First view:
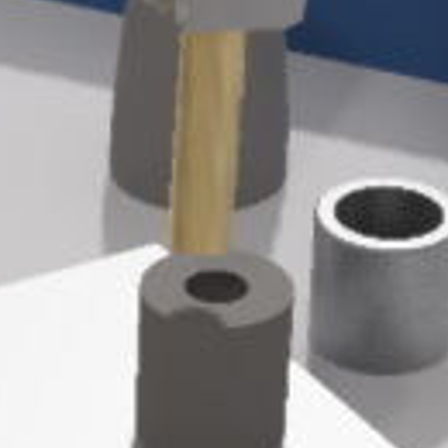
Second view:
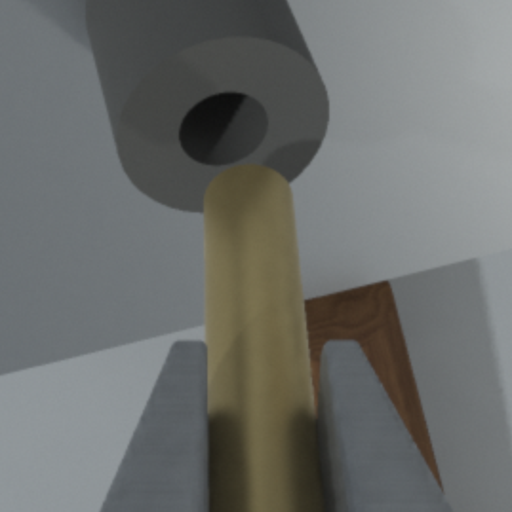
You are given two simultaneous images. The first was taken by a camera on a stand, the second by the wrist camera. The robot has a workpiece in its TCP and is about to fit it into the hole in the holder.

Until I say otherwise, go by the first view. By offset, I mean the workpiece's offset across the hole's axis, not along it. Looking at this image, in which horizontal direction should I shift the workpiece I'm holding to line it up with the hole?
To the right.
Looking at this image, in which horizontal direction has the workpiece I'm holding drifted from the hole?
To the left.
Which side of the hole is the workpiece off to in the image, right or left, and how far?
Left, 2.5 mm
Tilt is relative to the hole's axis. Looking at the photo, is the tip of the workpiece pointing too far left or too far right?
It's pointing too far left.
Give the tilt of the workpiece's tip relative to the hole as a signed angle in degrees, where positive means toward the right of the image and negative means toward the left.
-2°
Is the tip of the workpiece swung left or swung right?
It's swung left.
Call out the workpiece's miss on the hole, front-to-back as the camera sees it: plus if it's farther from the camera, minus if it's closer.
-2.1 mm
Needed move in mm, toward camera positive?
-2.1 mm
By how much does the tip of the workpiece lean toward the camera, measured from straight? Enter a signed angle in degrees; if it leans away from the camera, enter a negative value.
13°
